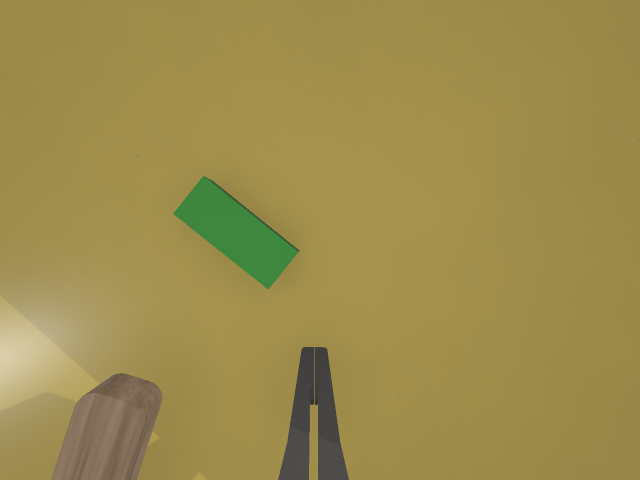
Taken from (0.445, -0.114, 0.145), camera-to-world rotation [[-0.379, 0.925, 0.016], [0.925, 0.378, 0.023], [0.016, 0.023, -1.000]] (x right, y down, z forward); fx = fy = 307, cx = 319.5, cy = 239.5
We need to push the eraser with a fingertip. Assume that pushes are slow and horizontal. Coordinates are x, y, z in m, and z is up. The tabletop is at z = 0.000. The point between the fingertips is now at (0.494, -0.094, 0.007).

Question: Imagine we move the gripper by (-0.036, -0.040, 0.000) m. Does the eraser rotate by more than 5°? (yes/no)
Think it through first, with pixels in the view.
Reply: The push goes from (314, 349) to (263, 242).
In the view, it goes mostly up.
The center of mass is at (239, 233).
The push's line passes right of the center of mass.
Pushing up, right of the center of mass, turns it counterclockwise.
Answer: yes

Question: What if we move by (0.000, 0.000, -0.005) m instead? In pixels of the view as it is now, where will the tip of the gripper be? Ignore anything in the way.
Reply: (314, 345)

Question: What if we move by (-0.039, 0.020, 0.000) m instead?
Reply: (386, 287)
